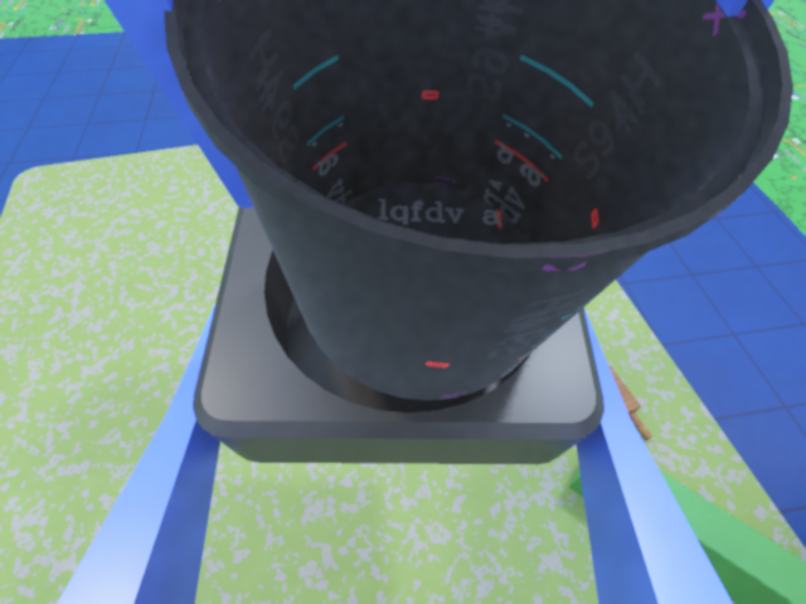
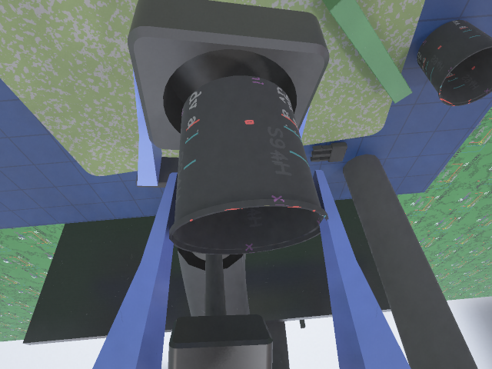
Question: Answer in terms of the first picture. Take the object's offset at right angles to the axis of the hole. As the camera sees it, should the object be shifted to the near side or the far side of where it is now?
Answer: the far side
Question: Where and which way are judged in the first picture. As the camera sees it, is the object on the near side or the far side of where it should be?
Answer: the near side
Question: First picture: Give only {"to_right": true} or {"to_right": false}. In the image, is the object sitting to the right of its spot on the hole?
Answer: {"to_right": true}
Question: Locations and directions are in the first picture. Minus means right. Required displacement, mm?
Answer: 3 mm
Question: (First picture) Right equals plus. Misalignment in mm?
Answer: 3 mm
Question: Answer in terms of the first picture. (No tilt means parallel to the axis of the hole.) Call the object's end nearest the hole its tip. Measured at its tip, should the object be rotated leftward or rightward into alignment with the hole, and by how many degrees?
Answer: Rightward, 3°
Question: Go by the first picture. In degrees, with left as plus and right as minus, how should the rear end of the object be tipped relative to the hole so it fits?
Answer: +3°
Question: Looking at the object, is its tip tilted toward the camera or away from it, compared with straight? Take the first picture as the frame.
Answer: away
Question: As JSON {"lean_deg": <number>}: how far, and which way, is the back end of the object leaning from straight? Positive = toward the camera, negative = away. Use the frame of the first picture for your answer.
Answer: {"lean_deg": 4}
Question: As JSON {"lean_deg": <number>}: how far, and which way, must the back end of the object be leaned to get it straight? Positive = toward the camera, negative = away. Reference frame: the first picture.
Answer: {"lean_deg": -4}
